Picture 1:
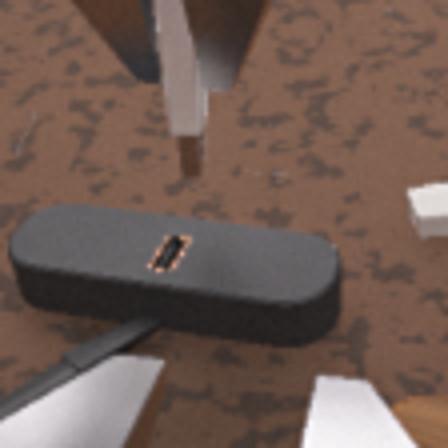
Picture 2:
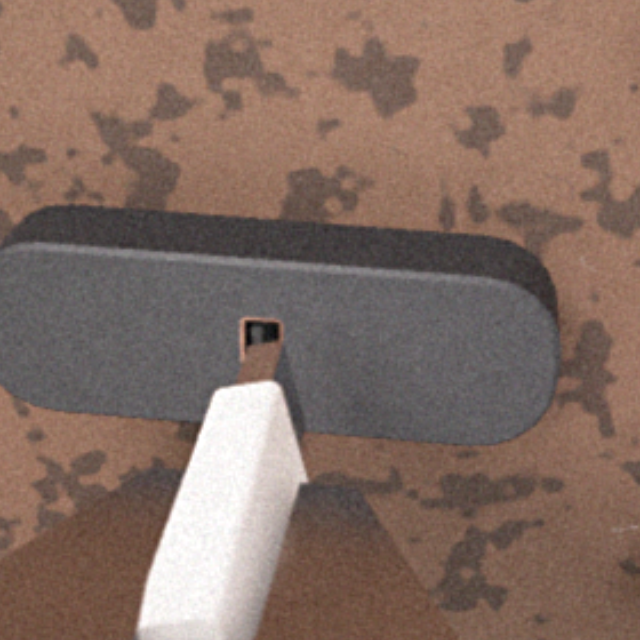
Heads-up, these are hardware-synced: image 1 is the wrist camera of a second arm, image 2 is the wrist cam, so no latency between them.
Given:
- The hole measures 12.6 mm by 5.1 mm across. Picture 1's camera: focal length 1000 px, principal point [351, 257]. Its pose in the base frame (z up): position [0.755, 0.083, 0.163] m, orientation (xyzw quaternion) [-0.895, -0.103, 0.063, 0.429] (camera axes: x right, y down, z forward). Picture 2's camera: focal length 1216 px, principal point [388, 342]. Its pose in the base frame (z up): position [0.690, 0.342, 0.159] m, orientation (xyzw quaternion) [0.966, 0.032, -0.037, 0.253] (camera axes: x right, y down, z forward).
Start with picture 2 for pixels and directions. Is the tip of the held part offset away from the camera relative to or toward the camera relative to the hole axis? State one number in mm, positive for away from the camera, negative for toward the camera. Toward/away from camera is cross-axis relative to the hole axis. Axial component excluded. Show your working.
Picture 2: leading end at [277, 385], hole at [262, 360]
Picture 1: leading end at [194, 164], hole at [170, 252]
Let g be the gap along the axis, d the offset away from picture 2's camera, and s the offset to the right in picture 2
s ≈ 2.9 mm
In picture 2 it looks 2.3 mm out along the axis: 0.53 g + 0.85 d - 0.01 s = 2.3
In picture 1 it looks 19.3 mm out along the axis: 0.8 g - 0.44 d - 0.42 s = 19.3
Solving: g = 20.2 mm, d = -9.9 mm
Answer: -9.9

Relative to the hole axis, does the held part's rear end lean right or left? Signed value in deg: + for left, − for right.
-1

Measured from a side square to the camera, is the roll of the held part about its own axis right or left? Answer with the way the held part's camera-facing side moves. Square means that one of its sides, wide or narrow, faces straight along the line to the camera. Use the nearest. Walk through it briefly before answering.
Across its leading end, its midline runs from [259, 388] to [295, 382]
Square to the camera, that would run from [259, 380] to [295, 390]
So it's rolled about 27° left
Answer: left

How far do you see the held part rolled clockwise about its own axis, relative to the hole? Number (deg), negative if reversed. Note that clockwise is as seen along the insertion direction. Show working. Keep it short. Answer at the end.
Across its leading end, its midline runs from [259, 388] to [295, 382]
Matched to the hole, that would run from [258, 384] to [295, 386]
So it's rolled about 14° counterclockwise
Answer: -14

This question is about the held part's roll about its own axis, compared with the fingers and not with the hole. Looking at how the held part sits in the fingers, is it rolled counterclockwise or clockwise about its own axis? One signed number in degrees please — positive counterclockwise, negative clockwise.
16
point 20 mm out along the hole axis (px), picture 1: [158, 184]
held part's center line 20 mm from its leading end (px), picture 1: [186, 88]
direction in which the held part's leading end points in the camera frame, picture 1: [-0.01, 0.79, 0.62]
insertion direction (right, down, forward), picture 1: [0.02, 0.78, 0.62]
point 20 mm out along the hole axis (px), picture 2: [234, 439]
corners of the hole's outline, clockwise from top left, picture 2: [243, 318], [280, 321], [280, 399], [244, 396]
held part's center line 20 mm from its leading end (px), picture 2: [251, 479]
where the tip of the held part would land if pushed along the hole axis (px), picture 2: [302, 307]
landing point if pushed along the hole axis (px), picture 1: [204, 233]

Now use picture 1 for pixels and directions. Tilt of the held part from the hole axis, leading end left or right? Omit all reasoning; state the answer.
left
